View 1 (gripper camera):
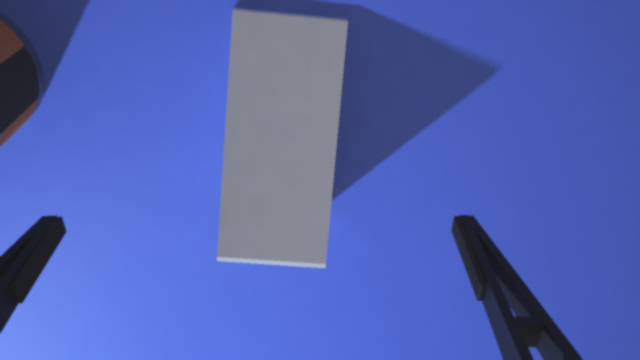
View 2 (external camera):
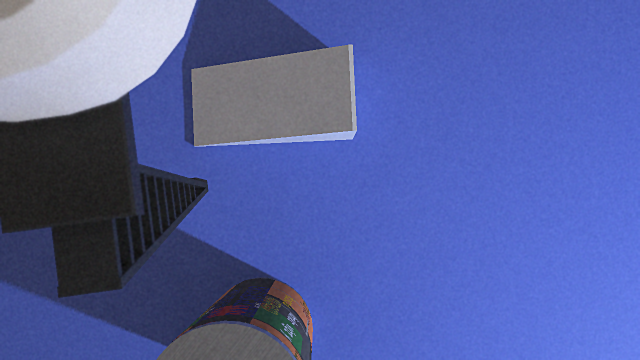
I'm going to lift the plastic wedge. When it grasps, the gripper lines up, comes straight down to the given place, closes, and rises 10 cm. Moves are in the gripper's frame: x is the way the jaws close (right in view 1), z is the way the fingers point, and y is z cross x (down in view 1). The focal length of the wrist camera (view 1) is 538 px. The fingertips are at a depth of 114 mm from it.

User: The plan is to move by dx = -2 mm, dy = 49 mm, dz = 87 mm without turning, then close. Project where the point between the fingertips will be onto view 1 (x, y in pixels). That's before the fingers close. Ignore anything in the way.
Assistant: (276, 190)

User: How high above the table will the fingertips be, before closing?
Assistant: 15 mm

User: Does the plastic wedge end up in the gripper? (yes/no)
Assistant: yes
